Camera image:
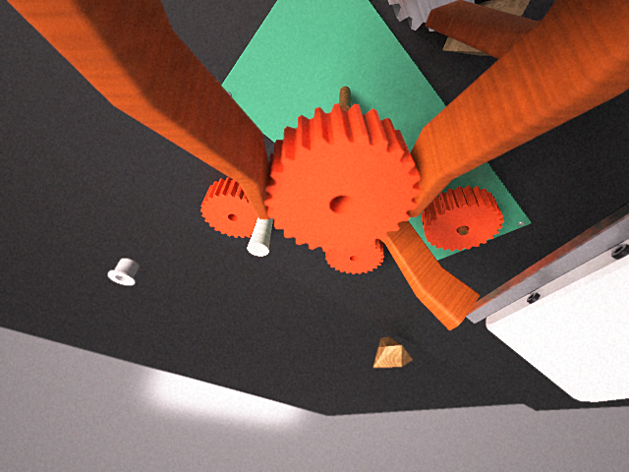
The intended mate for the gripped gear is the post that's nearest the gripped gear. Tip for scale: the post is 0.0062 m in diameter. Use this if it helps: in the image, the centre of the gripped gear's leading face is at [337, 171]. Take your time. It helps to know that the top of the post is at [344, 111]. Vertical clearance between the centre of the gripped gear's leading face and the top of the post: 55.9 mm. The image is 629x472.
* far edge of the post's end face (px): [344, 116]
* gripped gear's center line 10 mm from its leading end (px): [339, 188]
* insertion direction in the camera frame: [0.10, -0.77, 0.63]
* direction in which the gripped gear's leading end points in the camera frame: [-0.01, -0.76, 0.65]
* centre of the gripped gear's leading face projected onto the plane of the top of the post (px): [340, 101]
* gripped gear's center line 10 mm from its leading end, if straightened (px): [336, 189]
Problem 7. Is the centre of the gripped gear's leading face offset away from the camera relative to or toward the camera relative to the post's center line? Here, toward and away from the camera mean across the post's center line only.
toward
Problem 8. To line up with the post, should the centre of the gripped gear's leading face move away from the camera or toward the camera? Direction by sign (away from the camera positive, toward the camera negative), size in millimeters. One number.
5.1
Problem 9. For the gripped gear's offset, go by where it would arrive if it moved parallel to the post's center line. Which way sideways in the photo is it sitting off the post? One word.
left
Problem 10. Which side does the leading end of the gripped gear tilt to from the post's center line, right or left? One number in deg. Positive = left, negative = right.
6.1
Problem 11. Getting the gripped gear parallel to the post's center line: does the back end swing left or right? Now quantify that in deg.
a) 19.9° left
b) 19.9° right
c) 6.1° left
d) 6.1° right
c
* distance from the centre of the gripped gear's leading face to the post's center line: 5.6 mm
